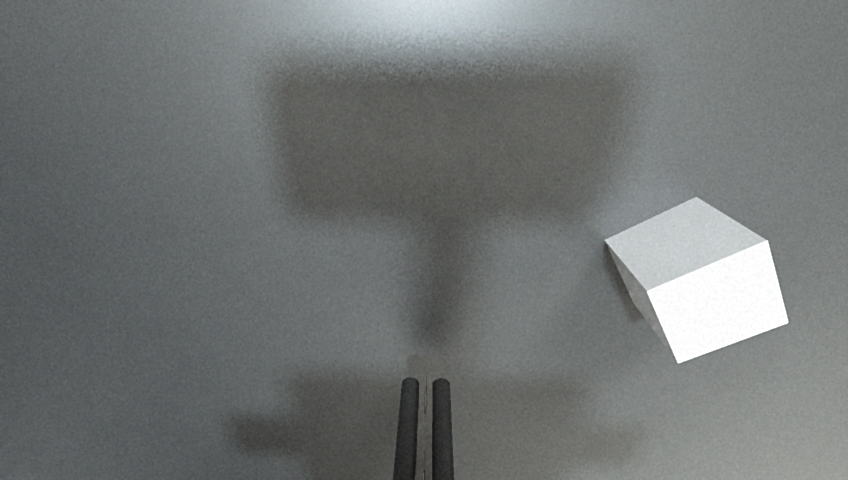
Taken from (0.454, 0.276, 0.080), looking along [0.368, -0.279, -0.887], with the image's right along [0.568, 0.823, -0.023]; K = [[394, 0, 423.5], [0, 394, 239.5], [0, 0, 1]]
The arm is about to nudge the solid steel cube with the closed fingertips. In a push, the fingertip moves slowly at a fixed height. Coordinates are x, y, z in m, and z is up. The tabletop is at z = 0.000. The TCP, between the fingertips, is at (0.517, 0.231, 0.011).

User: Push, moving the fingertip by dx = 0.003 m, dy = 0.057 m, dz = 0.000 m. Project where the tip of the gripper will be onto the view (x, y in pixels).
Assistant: (657, 292)

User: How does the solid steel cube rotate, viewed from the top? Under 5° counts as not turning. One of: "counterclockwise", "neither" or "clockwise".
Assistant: neither
